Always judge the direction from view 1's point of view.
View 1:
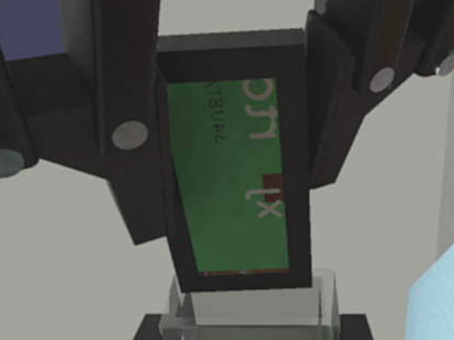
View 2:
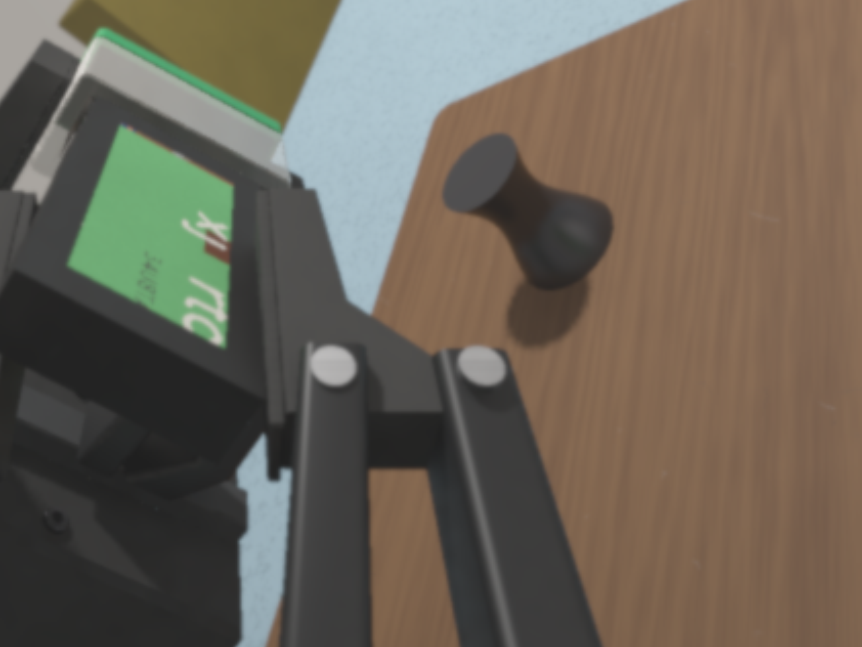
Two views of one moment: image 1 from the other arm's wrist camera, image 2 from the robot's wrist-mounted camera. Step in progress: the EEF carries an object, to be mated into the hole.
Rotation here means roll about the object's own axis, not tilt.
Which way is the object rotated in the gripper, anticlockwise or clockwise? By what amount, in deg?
31 deg clockwise
